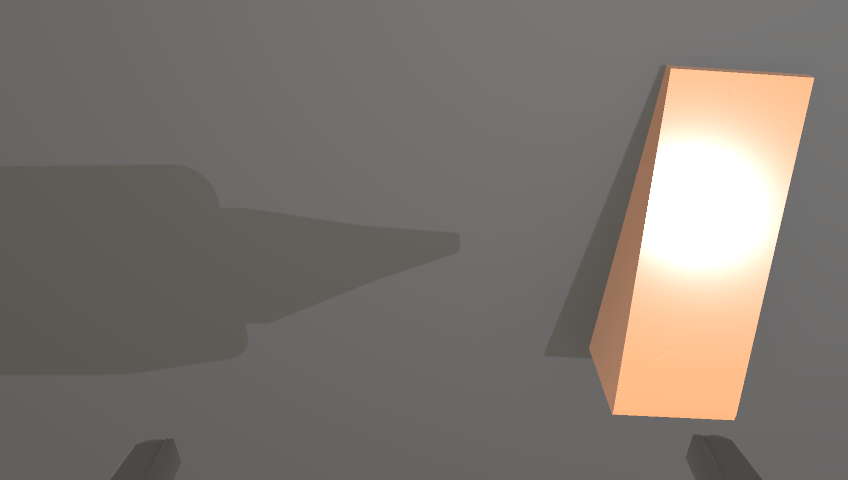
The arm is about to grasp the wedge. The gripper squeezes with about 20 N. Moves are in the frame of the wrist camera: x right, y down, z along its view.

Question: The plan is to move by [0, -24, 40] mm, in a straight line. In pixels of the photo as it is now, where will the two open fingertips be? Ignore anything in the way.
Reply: [245, 294] and [616, 290]

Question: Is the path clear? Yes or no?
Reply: Yes

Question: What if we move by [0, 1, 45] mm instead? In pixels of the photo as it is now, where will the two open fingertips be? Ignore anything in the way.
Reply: [251, 389] and [609, 386]

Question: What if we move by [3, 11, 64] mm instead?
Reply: [279, 408] and [599, 406]

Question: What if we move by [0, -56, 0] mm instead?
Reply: [178, 140] and [688, 133]

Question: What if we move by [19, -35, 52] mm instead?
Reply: [329, 251] and [672, 248]
